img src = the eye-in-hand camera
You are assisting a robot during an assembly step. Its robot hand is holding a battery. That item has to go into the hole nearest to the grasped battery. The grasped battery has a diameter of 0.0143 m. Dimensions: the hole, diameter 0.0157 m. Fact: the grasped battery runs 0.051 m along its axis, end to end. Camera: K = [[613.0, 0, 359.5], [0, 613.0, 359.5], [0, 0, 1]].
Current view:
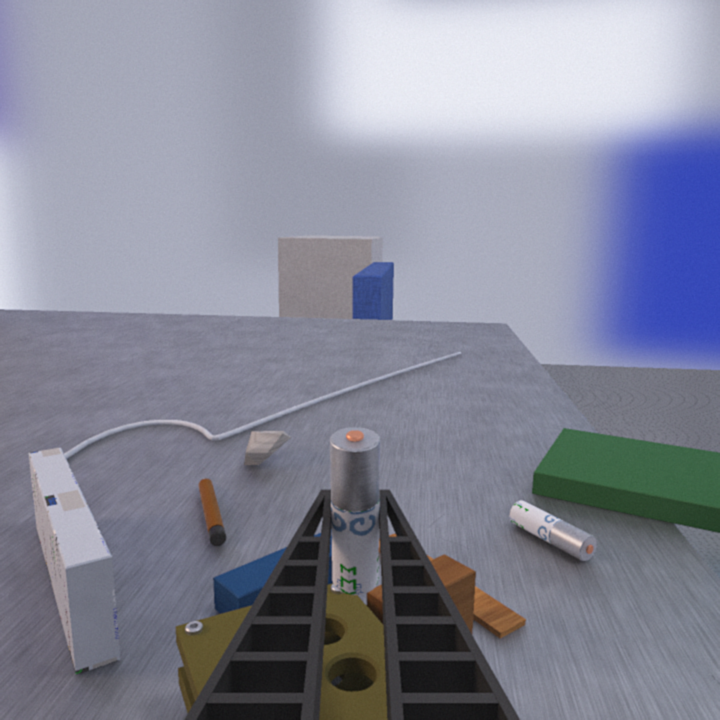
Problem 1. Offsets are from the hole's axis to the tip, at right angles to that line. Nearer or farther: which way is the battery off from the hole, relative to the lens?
Farther
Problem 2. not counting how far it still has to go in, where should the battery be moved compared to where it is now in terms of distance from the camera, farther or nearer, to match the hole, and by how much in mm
nearer, 0.8 mm
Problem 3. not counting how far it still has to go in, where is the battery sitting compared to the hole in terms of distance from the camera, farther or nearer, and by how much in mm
farther, 0.8 mm
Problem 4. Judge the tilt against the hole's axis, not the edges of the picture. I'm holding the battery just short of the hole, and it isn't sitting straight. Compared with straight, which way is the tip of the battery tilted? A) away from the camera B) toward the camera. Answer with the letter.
A
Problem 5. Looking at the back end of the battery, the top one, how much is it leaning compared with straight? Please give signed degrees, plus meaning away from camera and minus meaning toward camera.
-9°
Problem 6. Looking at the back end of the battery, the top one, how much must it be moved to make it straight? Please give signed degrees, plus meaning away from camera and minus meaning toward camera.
+9°
